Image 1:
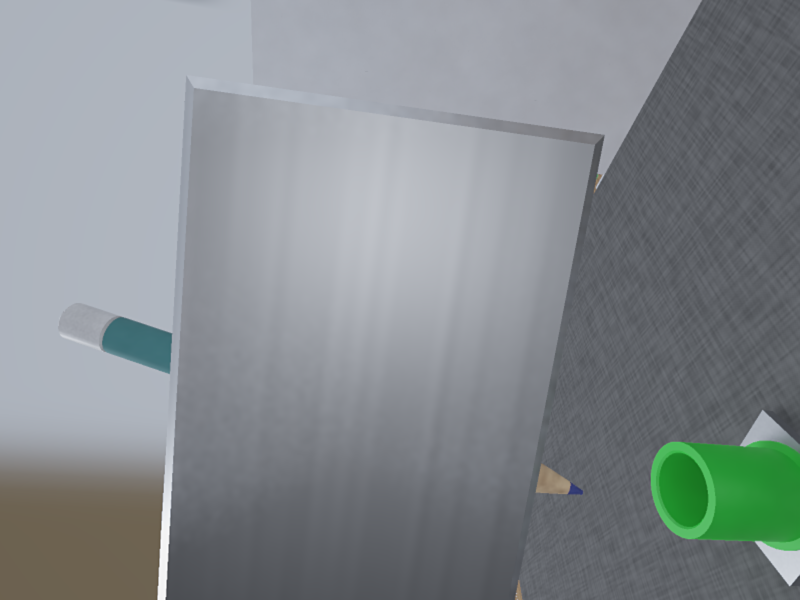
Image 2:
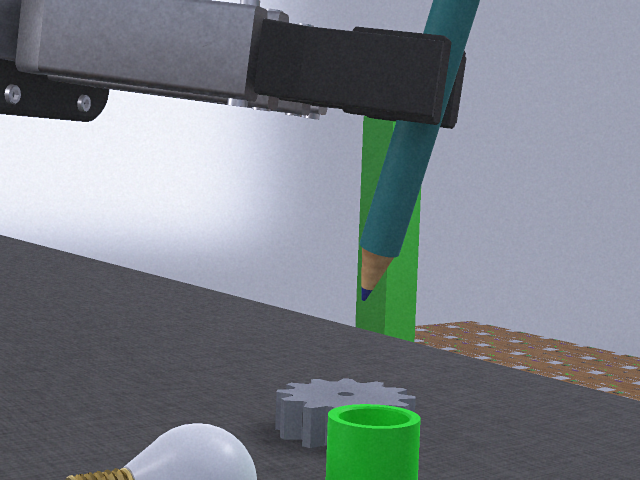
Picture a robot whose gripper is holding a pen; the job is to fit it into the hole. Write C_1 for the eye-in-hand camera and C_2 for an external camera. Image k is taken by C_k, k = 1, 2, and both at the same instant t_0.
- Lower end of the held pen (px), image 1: (582, 492)
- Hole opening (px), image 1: (680, 488)
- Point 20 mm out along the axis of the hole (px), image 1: (610, 484)
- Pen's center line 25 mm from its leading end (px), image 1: (483, 459)
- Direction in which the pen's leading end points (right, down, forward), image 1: [0.95, 0.29, -0.11]
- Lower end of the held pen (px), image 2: (363, 300)
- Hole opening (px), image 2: (374, 415)
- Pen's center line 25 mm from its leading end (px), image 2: (391, 209)
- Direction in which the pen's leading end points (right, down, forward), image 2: [-0.27, 0.92, 0.29]
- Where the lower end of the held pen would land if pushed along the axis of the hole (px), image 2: (358, 413)
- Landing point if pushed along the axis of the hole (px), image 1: (691, 498)

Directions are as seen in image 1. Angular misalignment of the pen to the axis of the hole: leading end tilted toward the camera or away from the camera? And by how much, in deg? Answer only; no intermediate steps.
11° toward

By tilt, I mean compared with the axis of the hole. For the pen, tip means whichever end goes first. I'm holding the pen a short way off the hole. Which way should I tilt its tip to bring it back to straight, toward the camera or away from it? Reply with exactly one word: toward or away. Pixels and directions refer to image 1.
away

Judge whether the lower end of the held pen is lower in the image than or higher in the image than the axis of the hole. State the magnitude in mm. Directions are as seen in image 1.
2.1 mm lower

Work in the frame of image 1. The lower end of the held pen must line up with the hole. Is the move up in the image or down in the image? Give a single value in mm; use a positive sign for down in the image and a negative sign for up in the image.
-2.1

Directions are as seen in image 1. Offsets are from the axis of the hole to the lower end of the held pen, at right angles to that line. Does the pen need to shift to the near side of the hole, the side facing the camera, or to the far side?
far

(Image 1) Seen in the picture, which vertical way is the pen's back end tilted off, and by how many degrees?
Up, 15°

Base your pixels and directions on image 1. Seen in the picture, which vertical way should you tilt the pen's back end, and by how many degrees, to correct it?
Down, 15°
